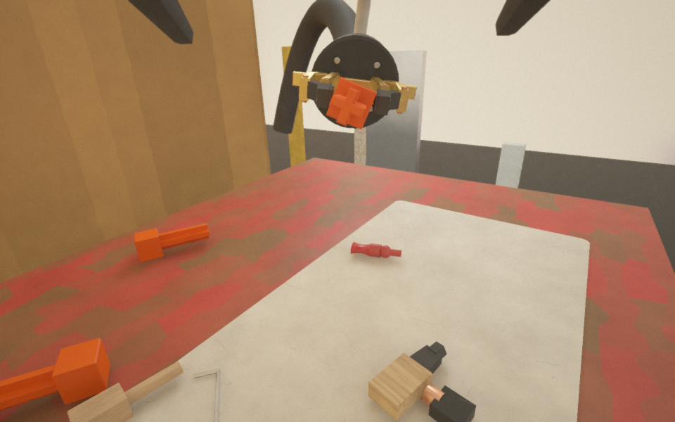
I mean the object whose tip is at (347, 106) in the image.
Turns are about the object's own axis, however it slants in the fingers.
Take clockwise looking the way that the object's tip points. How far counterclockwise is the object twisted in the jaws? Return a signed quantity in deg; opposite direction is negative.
15
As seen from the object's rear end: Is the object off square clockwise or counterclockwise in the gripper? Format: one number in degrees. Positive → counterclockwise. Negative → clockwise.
15
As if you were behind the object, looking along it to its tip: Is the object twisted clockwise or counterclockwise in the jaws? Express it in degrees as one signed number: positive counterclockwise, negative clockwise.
15
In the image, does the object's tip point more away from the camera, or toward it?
Toward
